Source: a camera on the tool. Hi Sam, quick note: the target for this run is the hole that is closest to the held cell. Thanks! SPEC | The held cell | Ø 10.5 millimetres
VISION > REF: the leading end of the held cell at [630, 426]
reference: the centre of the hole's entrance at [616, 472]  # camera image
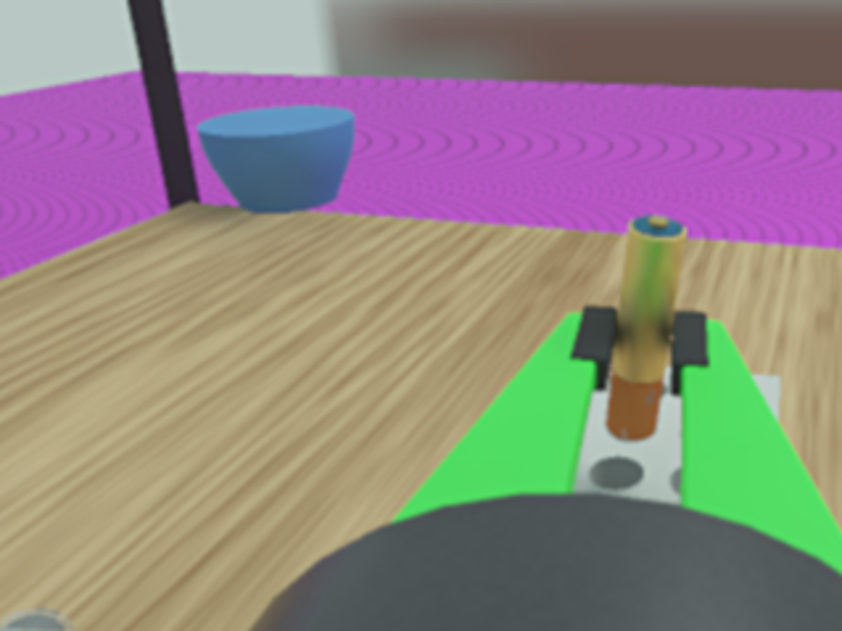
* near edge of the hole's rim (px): [616, 490]
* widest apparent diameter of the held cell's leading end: 50 px
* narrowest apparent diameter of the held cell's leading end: 31 px
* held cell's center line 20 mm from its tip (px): [642, 340]
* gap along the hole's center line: 11.7 mm
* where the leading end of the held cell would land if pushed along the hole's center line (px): [631, 475]
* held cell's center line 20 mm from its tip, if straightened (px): [629, 336]
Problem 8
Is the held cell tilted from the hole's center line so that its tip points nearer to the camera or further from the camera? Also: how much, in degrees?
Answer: 5° further
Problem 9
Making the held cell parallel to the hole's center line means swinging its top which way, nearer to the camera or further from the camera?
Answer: further
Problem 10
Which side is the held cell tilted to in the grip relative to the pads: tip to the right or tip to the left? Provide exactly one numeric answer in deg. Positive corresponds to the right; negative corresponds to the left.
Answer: -5
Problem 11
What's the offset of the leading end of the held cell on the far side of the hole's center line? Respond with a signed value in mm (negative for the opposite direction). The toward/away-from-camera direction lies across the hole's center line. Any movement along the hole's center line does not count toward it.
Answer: -1.1
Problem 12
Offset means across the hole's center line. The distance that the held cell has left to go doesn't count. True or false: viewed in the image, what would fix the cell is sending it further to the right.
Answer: False
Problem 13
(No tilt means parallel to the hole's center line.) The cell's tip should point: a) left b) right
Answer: b
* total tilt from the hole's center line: 8°
